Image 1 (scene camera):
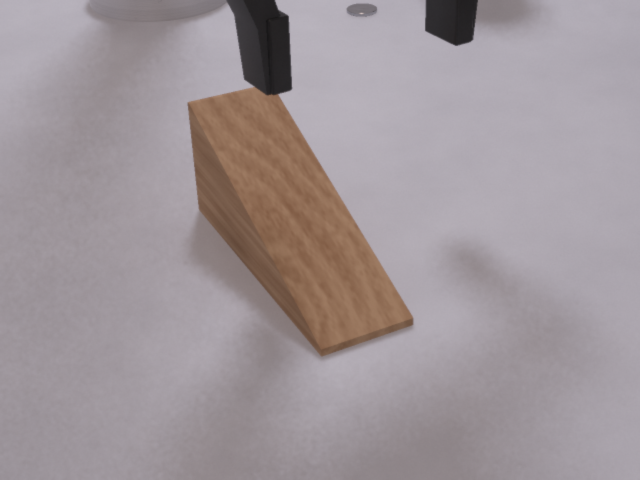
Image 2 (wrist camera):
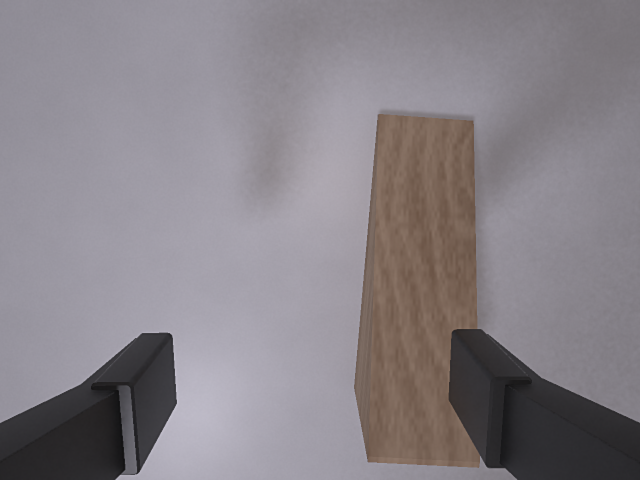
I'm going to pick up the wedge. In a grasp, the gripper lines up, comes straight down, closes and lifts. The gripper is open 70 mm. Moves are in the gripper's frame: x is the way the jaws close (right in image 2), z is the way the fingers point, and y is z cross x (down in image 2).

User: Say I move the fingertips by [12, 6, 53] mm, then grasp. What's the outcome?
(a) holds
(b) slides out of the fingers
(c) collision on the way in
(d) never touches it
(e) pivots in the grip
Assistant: c
